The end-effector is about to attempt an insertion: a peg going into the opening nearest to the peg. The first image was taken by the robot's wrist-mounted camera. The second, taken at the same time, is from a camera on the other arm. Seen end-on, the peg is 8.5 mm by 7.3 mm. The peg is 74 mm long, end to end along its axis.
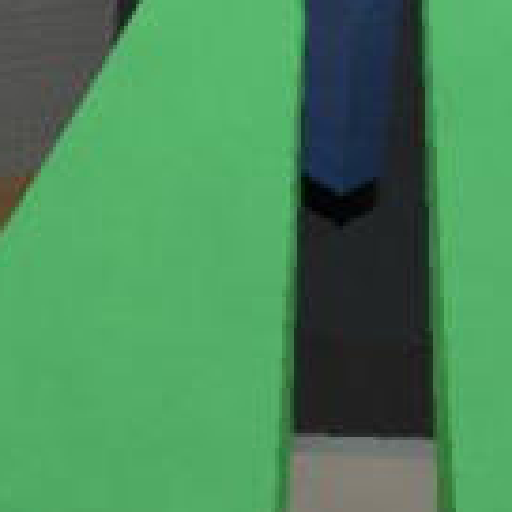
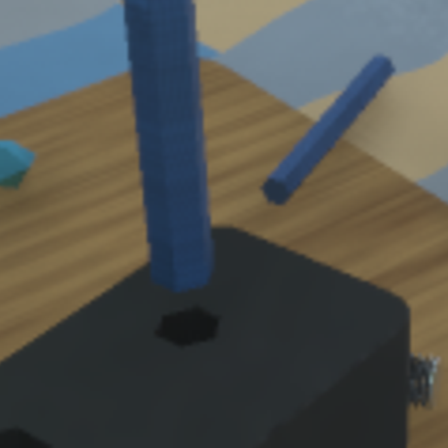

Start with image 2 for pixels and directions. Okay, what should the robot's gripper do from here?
It's lined up and straight, so guide it straight in.
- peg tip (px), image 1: (341, 150)
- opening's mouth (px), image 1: (339, 180)
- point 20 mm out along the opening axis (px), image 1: (345, 99)
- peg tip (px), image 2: (182, 273)
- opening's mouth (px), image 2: (187, 325)
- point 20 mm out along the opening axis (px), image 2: (176, 193)
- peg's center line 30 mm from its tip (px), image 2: (163, 56)
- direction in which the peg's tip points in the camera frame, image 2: [0.04, 0.74, 0.67]
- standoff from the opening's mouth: 8 mm
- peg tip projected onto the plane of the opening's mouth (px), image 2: (187, 325)
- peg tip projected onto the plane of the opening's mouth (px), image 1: (339, 181)
